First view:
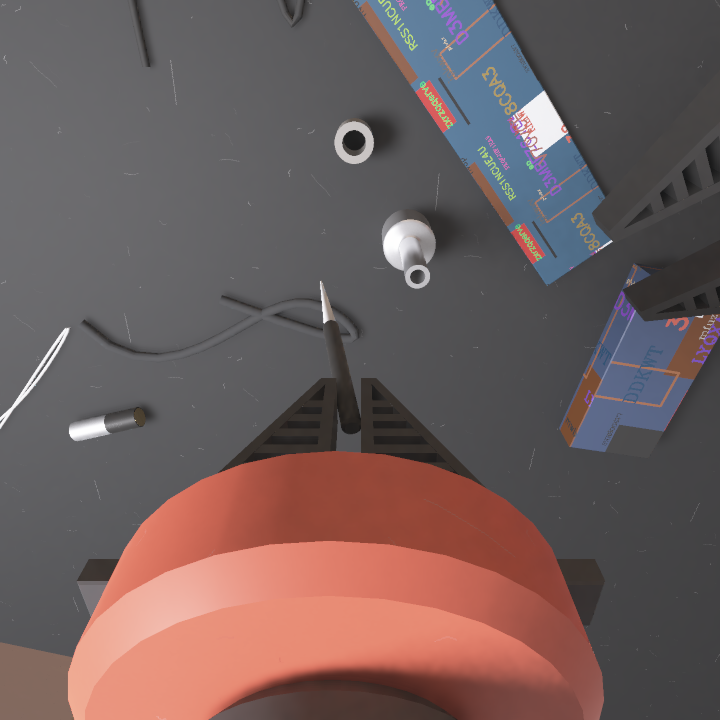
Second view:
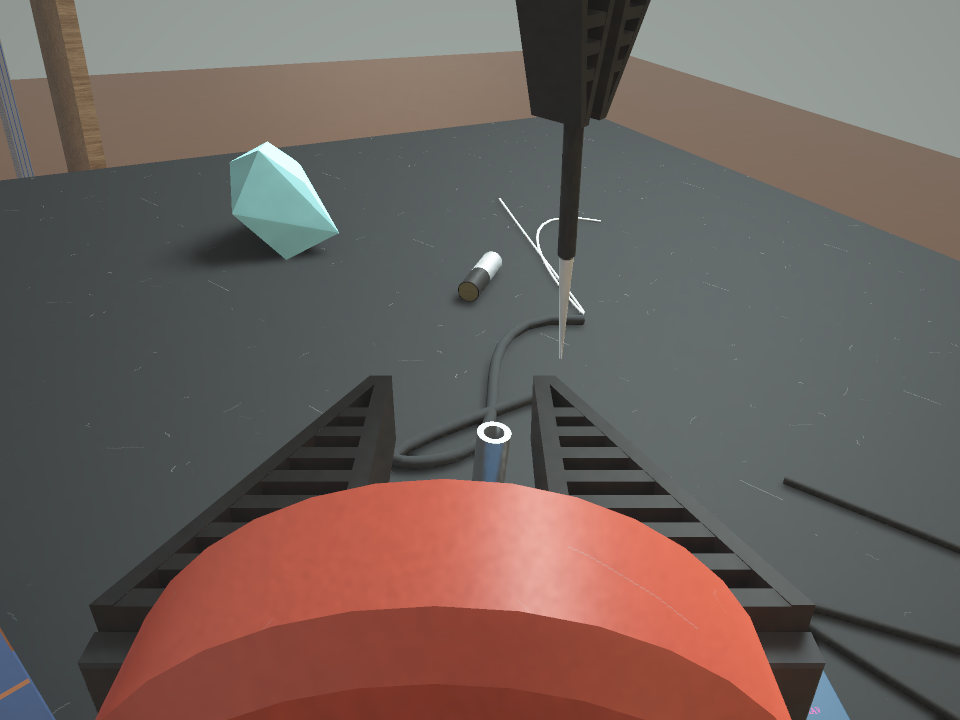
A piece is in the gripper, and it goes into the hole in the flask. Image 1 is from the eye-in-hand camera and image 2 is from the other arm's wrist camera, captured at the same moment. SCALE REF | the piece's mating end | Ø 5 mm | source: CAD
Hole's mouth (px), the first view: (417, 276)
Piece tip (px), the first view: (321, 281)
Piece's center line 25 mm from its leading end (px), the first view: (326, 304)
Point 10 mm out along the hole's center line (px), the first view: (419, 284)
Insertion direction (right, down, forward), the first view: [0.00, -0.50, 0.87]
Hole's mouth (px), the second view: (494, 432)
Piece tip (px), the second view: (560, 358)
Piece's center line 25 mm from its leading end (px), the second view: (563, 303)
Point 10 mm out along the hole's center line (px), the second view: (497, 408)
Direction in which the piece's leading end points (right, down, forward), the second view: [0.02, 0.77, 0.63]
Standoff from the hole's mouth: 7.7 mm
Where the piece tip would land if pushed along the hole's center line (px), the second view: (557, 375)
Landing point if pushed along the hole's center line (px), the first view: (322, 275)

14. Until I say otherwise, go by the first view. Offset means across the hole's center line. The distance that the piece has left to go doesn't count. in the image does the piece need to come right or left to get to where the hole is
right

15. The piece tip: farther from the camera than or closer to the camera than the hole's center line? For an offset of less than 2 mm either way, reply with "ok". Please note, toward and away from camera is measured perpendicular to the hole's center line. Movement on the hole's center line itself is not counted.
Closer

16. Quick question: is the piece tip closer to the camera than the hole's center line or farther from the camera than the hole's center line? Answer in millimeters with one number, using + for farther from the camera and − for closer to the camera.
-2.6

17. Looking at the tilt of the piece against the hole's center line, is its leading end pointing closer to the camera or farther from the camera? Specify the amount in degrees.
2° closer
